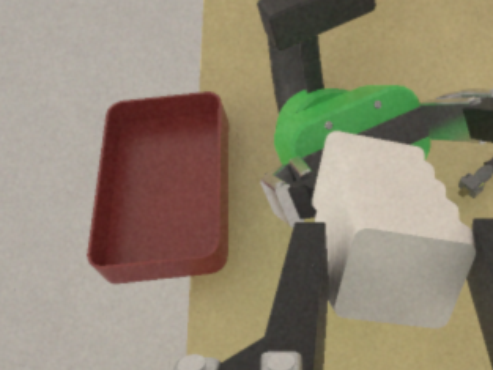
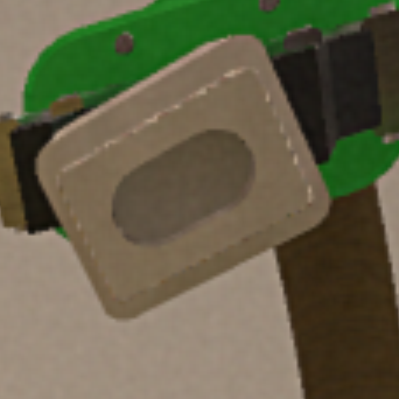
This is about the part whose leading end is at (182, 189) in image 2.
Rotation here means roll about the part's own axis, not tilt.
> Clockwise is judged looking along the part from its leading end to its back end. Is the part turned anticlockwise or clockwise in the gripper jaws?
Anticlockwise
